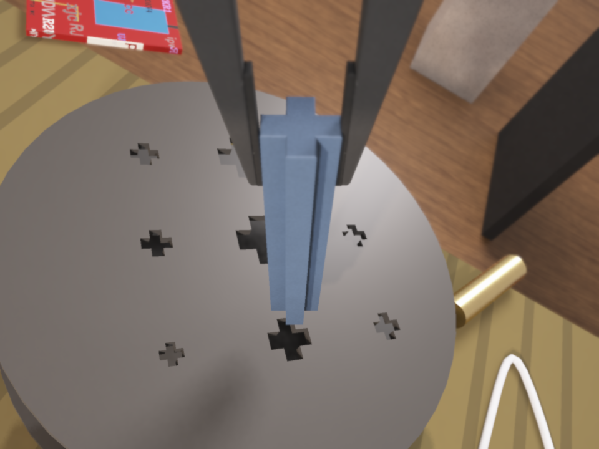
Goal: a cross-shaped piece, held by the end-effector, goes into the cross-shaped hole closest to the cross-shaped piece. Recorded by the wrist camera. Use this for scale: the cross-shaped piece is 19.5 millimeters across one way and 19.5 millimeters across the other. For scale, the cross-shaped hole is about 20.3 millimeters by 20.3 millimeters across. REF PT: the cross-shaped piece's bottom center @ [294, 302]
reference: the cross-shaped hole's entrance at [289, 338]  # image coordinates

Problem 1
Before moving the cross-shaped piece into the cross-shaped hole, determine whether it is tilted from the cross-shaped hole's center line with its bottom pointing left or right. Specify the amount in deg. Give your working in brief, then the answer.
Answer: Bottom at [294, 302]
50 mm back along its center line: [296, 244]
If it were straight, that would be at [343, 241]
The difference has a component of 45.2 px left
At about 2.77 px/mm, that's 45.2 / 2.77 = 16.3 mm
Its back end leans asin(16.3 / 50) = 19° that way, so its bottom points right
Answer: right, 19°

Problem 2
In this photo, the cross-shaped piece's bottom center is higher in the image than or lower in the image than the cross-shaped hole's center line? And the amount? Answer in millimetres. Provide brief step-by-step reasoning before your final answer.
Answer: Bottom at [294, 302], cross-shaped hole at [289, 338]
Gap along the axis ≈ 25.4 mm
Pushed straight in, it lands at [275, 326]
Its miss has a component of 10.1 px up in the image
Scale that way ≈ 2.05 px/mm
Offset = 10.1 / 2.05 = 4.9 mm
Answer: higher, 4.9 mm

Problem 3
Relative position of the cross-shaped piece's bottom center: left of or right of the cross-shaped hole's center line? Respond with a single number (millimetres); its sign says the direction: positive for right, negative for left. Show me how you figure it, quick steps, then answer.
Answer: Bottom at [294, 302], cross-shaped hole at [289, 338]
Gap along the axis ≈ 25.4 mm
Pushed straight in, it lands at [275, 326]
Its miss has a component of 14.8 px left
Scale that way ≈ 2.09 px/mm
Offset = 14.8 / 2.09 = 7.1 mm
Answer: -7.1

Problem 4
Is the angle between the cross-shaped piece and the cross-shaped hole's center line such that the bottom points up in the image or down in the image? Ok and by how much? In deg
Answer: up, 4°

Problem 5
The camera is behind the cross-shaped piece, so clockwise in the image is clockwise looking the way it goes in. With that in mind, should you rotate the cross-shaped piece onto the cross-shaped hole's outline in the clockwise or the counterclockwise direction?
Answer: Rotate it in the counterclockwise direction.

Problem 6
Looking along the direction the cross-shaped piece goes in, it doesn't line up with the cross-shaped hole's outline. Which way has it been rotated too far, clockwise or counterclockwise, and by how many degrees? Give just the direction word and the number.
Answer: clockwise 14

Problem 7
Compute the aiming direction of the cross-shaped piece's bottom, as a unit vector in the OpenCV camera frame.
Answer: [-0.02, 0.52, 0.85]

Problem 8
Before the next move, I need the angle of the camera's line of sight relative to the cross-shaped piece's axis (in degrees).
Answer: 23°

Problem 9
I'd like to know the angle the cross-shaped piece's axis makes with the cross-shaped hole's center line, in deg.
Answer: 20°
